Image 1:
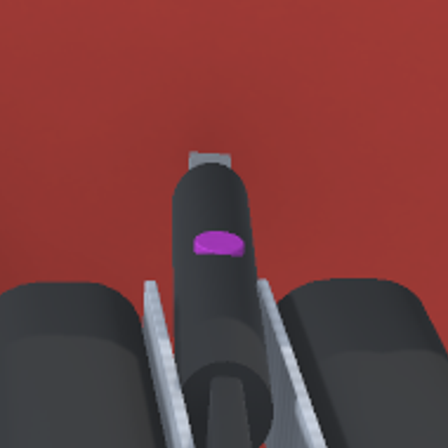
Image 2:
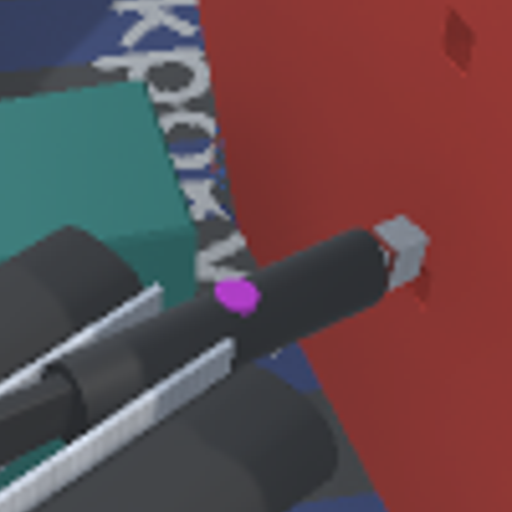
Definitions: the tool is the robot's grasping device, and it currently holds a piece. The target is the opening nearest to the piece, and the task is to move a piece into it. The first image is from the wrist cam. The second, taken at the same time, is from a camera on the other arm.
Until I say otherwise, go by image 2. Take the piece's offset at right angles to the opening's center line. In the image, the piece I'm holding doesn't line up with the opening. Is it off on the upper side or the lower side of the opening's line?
upper
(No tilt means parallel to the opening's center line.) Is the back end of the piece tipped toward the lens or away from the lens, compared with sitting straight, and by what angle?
Toward the lens, 13°
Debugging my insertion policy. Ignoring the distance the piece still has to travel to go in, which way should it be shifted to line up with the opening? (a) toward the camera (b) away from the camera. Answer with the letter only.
b
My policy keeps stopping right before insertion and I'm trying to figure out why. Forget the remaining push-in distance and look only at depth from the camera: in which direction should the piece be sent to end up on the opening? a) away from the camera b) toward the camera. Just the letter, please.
a
